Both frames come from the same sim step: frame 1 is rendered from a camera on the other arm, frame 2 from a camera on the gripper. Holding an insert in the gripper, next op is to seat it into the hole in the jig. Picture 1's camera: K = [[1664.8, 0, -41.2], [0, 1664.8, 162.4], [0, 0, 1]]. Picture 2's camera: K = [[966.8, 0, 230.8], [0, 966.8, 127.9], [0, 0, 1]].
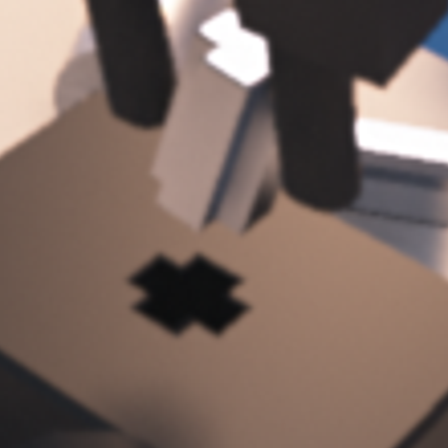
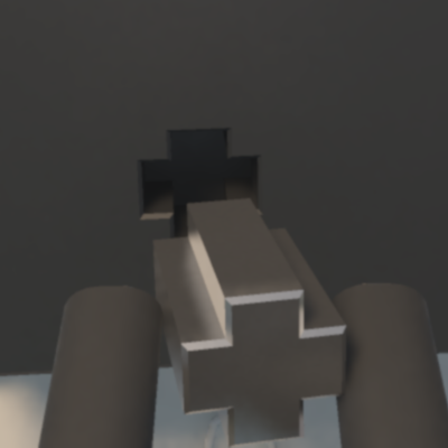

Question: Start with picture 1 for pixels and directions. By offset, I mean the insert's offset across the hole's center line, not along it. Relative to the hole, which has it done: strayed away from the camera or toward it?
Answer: toward
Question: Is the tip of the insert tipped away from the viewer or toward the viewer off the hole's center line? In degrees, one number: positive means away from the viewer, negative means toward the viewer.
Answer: +1
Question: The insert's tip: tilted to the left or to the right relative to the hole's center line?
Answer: left
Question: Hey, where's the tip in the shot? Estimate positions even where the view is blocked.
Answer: (209, 195)
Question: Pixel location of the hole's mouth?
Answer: (188, 293)
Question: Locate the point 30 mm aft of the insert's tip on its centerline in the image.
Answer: (259, 50)
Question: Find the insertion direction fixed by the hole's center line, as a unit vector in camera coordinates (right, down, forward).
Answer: [-0.03, 0.78, 0.63]
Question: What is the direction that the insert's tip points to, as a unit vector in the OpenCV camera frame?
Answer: [-0.15, 0.74, 0.65]
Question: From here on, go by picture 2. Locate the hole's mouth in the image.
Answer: (200, 187)
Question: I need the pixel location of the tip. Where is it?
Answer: (219, 261)
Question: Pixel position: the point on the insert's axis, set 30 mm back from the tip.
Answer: (266, 371)
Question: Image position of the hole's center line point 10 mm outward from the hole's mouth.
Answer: (203, 212)
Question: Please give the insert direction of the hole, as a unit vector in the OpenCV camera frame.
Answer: [-0.07, -0.33, 0.94]
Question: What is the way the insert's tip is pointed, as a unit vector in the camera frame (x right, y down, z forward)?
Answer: [-0.18, -0.27, 0.95]
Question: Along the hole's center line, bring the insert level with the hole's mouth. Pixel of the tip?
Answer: (211, 194)
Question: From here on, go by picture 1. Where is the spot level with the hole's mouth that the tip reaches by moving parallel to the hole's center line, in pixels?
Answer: (191, 302)
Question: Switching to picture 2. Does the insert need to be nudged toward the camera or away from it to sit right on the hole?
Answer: Toward it
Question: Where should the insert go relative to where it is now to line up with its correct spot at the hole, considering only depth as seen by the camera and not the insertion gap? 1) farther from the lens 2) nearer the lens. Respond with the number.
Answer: 2
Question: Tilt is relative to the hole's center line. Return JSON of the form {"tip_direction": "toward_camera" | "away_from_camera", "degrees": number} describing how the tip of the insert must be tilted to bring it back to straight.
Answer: {"tip_direction": "toward_camera", "degrees": 2}
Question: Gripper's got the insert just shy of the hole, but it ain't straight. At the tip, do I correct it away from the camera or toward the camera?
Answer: Toward
